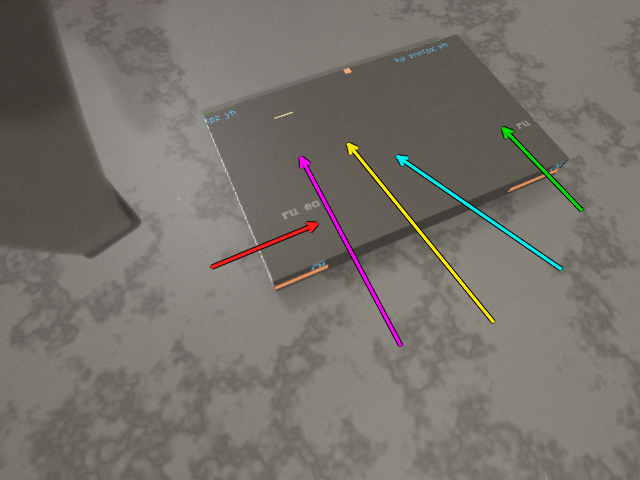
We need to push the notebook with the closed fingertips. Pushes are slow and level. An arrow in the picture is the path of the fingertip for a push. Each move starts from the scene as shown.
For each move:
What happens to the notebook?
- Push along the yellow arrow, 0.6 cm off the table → It slides, and turns clockwise by about 25° (seen from above).
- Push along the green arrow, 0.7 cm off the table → It slides, and turns counterclockwise by about 20° (seen from above).
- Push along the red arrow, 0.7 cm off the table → It slides, and turns counterclockwise by about 10° (seen from above).
